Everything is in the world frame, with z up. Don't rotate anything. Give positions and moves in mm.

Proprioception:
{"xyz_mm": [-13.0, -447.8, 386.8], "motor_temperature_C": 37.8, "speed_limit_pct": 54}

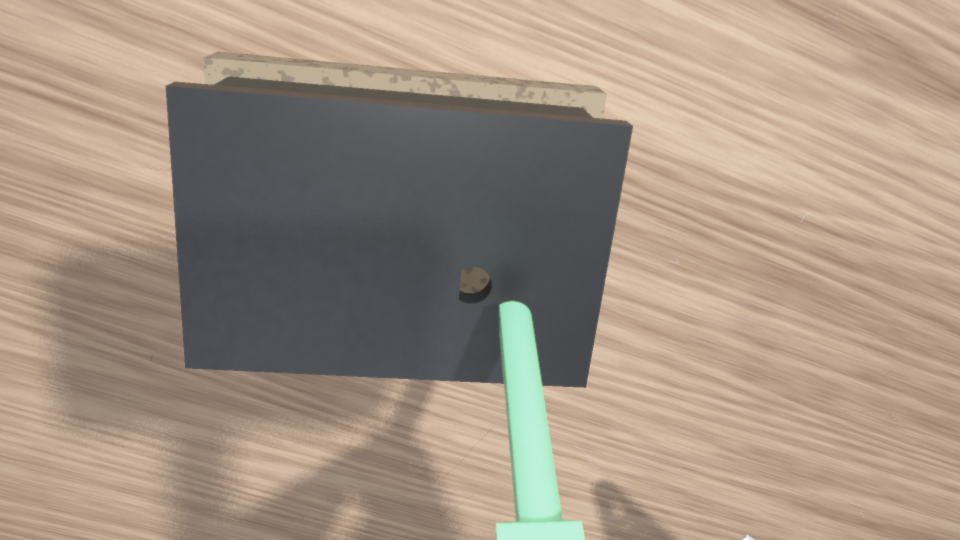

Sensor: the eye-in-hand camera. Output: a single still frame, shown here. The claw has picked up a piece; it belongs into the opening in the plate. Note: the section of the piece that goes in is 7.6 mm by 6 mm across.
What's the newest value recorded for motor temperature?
37.8 C

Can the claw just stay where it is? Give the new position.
[-13.0, -447.8, 386.8]
